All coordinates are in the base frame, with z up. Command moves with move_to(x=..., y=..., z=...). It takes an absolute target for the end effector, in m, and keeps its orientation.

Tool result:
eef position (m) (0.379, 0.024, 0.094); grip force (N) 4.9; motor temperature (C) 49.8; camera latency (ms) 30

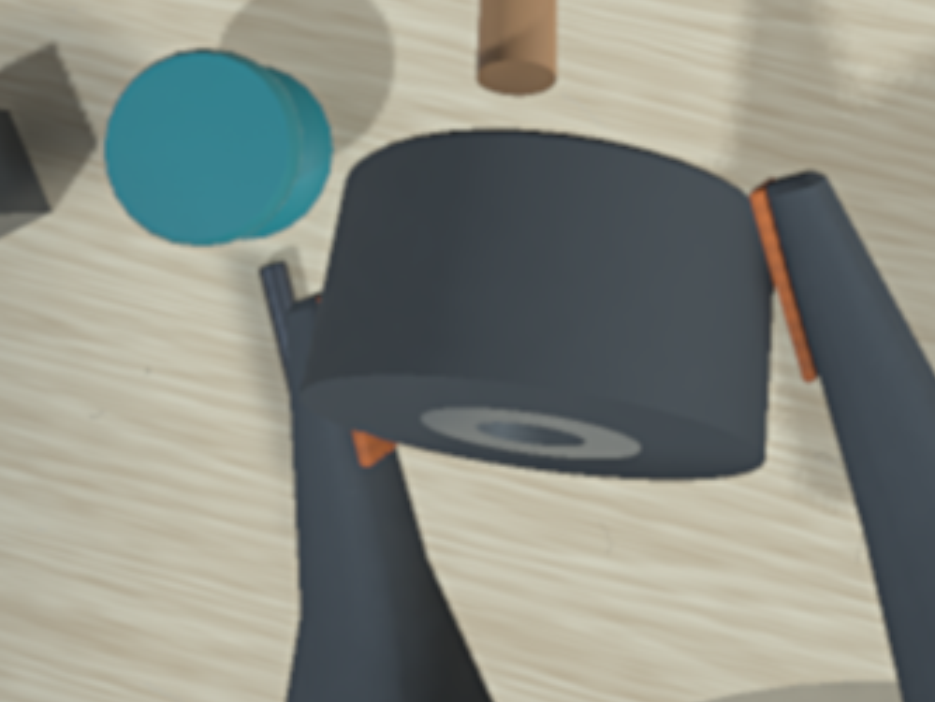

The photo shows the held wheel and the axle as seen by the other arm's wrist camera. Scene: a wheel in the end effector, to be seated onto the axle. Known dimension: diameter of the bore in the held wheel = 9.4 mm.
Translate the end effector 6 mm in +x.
move_to(x=0.385, y=0.024, z=0.094)
